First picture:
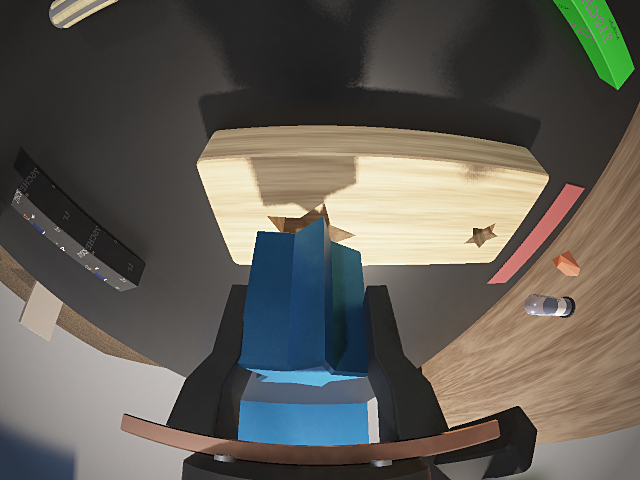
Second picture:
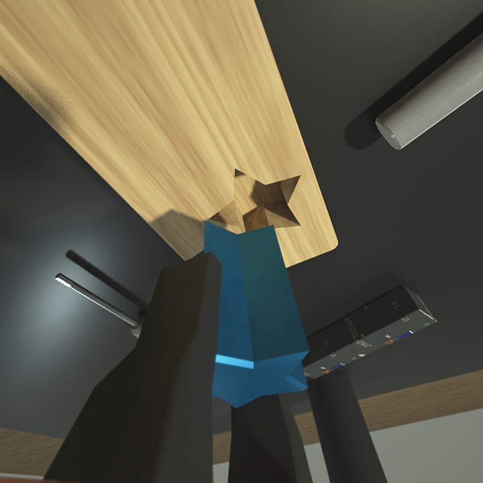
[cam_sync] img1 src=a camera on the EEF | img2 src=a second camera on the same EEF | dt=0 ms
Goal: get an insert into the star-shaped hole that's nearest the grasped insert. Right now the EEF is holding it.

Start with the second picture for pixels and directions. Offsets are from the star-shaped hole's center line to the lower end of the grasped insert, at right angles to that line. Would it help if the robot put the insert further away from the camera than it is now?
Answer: No

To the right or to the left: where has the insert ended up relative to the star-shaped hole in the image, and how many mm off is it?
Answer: To the left, 15.1 mm

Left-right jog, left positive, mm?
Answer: -15.1 mm

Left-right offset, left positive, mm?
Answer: 15.1 mm
